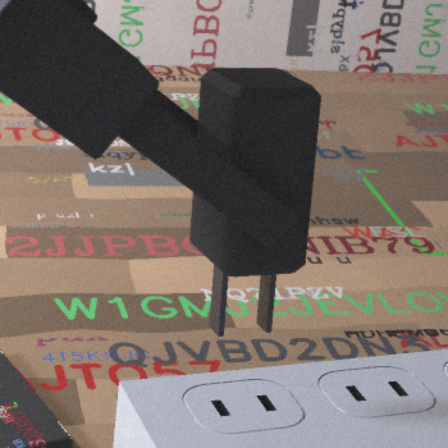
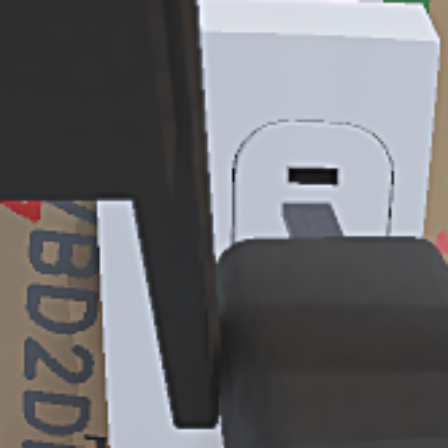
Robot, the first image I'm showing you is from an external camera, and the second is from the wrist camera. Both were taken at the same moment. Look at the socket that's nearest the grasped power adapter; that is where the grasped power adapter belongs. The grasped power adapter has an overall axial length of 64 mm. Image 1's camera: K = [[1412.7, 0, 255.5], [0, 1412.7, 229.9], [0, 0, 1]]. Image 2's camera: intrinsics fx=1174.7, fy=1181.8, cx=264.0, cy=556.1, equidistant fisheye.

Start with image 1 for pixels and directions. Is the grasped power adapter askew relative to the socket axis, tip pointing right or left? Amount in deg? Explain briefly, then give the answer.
Tip at [240, 330]
50 mm back along its center line: [256, 134]
If it were straight, that would be at [264, 143]
The difference has a component of 9.5 px left
At about 4.25 px/mm, that's 9.5 / 4.25 = 2.2 mm
Its rear end leans asin(2.2 / 50) = 3° that way, so its tip points right
Final answer: 3 degrees right
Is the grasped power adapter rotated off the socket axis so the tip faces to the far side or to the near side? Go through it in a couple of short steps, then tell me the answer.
If it were straight, the grasped power adapter would be seen about 62° from end-on
It's seen about 69° from end-on
Its rear end leans 69 - 62 = 7° to the far side, so its tip points to the near side
Final answer: Near side
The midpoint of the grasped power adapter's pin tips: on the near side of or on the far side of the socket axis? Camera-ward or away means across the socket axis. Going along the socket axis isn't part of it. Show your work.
Image 1: tip at [240, 330], socket at [243, 405]
Image 2: tip at [303, 250], socket at [311, 214]
Let g be the gap along the axis, d the offset away from image 1's camera, and s the offset to the right in image 1
s ≈ -3.4 mm
In image 1 it looks 18.1 mm out along the axis: 0.85 g + 0.52 d = 18.1
In image 2 it looks -1.2 mm across the axis (right is positive): 0.87 d - 0.49 s = -1.2
Solving: g = 23.3 mm, d = -3.3 mm
Final answer: Near side
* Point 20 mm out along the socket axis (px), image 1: [252, 337]
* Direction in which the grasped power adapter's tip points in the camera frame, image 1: [-0.08, 0.95, 0.30]
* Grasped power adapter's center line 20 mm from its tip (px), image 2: [326, 321]
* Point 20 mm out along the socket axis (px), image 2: [313, 270]
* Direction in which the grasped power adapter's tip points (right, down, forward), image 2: [-0.11, -0.64, 0.76]
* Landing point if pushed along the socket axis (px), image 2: [302, 187]
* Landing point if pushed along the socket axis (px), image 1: [229, 410]
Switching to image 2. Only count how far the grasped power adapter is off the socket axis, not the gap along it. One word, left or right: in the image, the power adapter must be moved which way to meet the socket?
right
